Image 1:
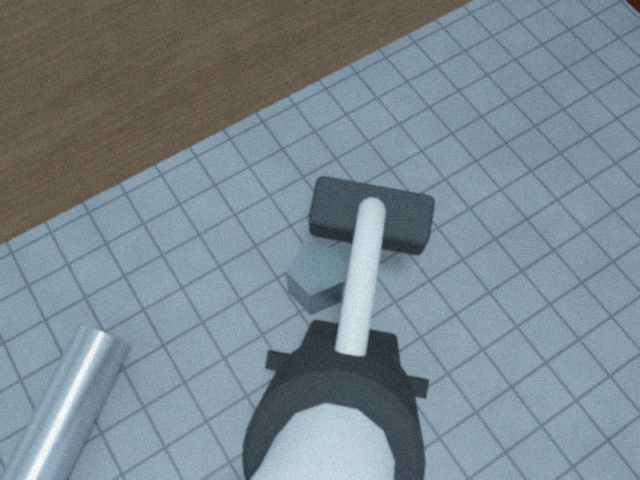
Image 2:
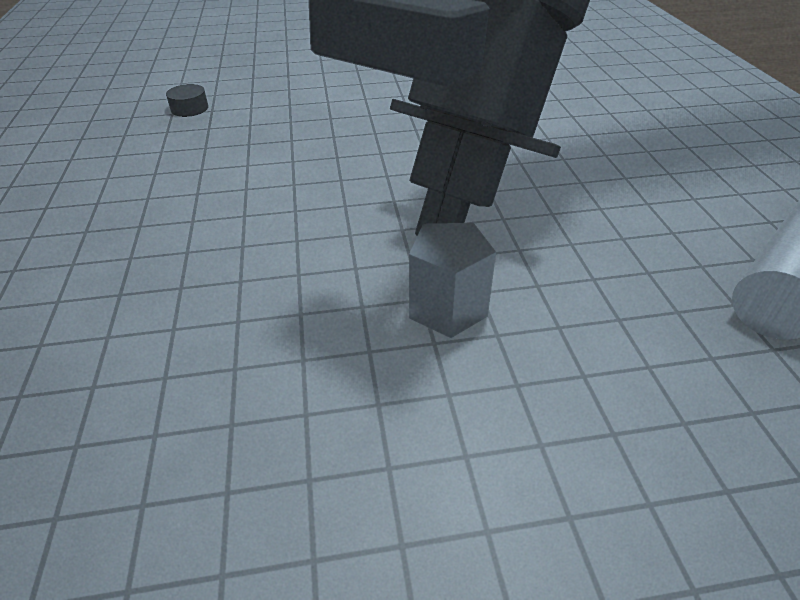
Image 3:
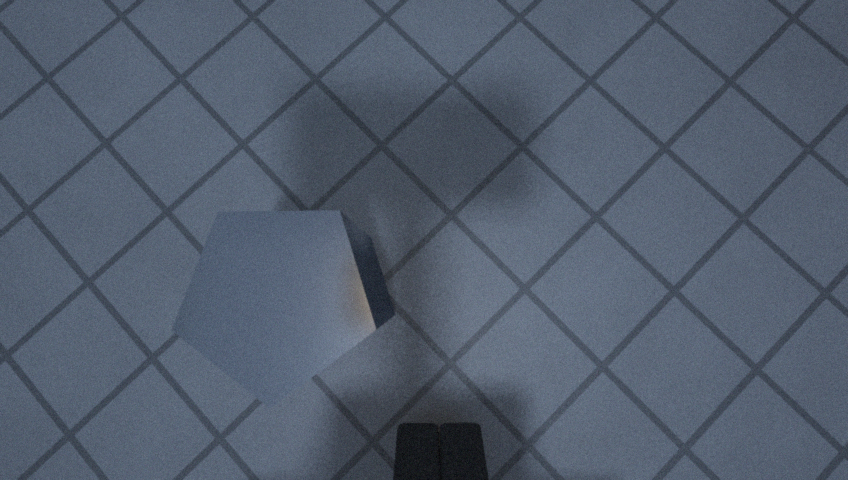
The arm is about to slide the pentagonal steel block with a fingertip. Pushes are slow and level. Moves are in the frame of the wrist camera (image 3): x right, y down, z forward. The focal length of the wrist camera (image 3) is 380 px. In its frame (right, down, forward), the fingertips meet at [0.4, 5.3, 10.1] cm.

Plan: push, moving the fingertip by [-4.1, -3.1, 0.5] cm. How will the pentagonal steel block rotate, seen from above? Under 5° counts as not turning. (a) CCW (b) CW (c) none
b

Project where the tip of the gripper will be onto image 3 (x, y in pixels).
[291, 318]

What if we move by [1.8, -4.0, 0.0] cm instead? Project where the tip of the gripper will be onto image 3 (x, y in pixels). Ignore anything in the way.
[505, 289]

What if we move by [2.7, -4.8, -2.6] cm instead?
[582, 263]
